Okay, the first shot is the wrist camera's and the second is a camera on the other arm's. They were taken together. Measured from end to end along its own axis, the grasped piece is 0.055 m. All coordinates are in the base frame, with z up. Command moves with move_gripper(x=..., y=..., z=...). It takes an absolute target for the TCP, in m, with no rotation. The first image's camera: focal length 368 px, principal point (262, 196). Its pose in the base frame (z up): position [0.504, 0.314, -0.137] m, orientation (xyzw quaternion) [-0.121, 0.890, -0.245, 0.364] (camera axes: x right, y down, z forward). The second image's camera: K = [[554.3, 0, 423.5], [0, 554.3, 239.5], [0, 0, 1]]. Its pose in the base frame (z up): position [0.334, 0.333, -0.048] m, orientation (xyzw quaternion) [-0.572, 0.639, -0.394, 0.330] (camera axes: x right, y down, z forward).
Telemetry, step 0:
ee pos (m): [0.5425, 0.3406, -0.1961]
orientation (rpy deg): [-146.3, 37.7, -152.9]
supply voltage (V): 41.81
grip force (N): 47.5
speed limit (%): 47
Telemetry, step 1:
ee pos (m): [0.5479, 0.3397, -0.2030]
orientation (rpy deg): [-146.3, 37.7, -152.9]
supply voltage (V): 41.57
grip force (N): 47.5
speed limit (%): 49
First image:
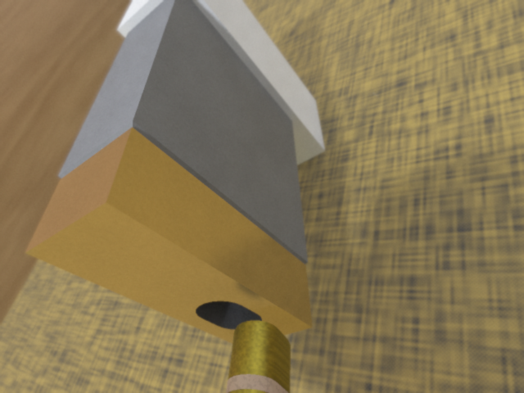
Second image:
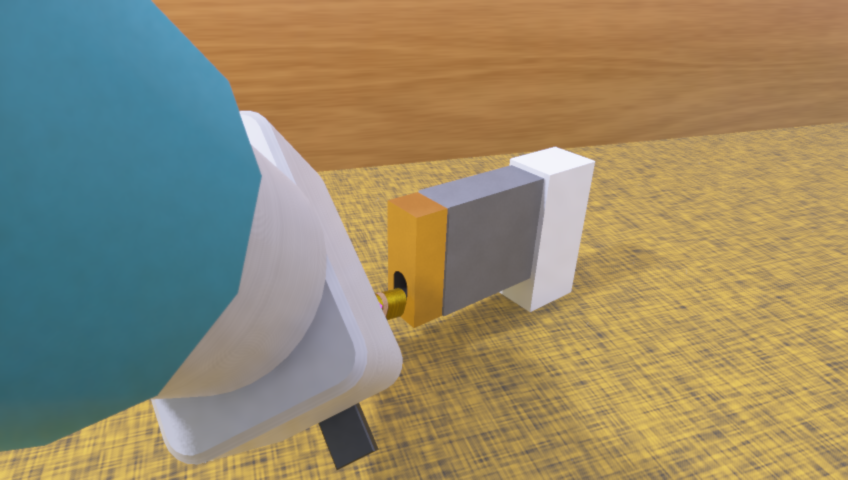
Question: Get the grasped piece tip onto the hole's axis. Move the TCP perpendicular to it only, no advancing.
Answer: move_gripper(x=0.5550, y=0.3439, z=-0.2007)
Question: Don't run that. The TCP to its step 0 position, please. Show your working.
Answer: Now at [0.5479, 0.3397, -0.2030]
Move by [-0.0054, 0.0009, 0.0069]
x: 0.5479 - 0.0054 = 0.5425
y: 0.3397 + 0.0009 = 0.3406
z: -0.2030 + 0.0069 = -0.1961
Answer: move_gripper(x=0.5425, y=0.3406, z=-0.1961)
